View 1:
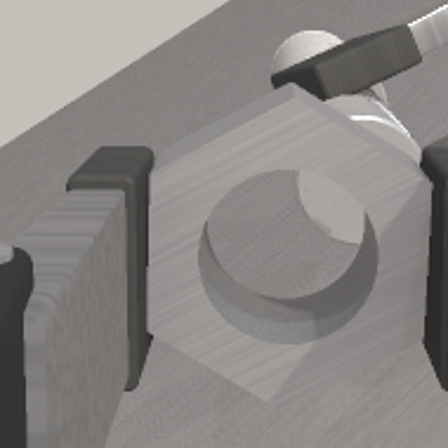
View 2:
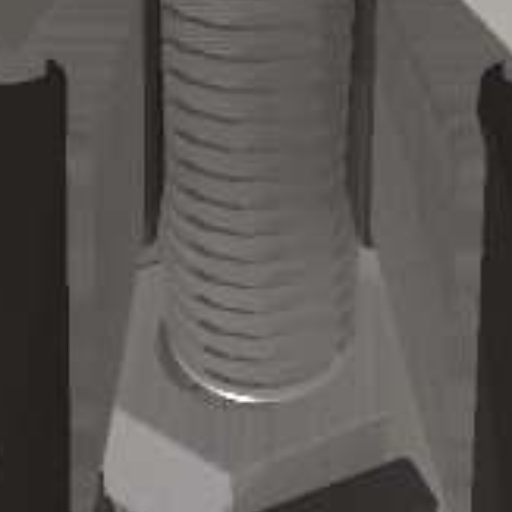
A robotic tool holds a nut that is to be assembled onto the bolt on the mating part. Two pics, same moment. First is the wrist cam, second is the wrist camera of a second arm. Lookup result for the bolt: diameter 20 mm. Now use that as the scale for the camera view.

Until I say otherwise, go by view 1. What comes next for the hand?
Shift the nut 0.0111 m right and 0.0026 m up in the image. Then push it straight on.
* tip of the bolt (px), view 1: [361, 182]
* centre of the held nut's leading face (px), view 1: [285, 222]
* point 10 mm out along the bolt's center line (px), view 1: [368, 197]
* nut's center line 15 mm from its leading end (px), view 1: [287, 253]
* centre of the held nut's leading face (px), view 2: [245, 338]
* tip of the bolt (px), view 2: [262, 330]
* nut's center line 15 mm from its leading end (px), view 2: [248, 426]
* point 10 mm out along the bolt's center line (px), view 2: [263, 397]
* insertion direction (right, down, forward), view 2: [-0.04, -0.86, -0.51]
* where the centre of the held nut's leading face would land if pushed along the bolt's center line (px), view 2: [242, 253]
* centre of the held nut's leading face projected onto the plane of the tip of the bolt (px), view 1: [284, 199]

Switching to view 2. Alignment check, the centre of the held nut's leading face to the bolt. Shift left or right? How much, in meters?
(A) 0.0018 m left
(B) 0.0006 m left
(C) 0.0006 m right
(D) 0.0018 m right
D

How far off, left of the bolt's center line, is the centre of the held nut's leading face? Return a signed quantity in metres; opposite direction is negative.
0.0018
